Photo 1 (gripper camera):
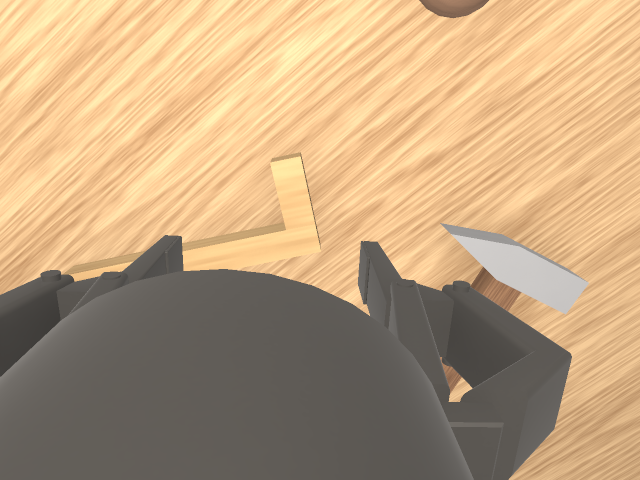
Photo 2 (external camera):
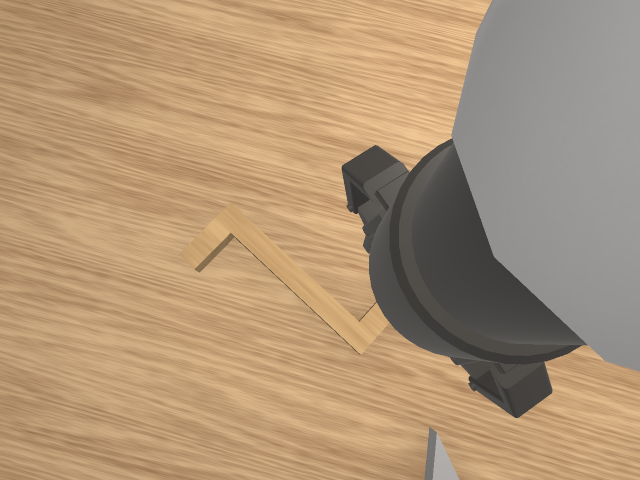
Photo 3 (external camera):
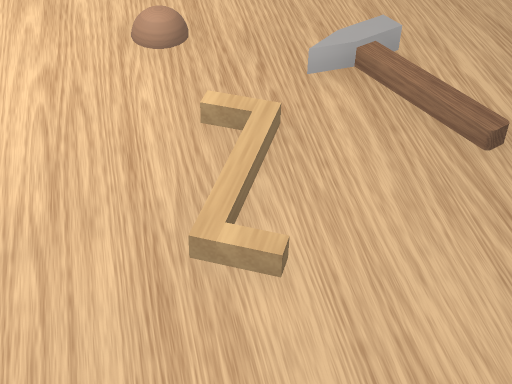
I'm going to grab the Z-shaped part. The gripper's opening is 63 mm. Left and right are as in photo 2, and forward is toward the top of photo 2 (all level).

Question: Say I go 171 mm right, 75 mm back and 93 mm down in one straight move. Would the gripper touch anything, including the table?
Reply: No
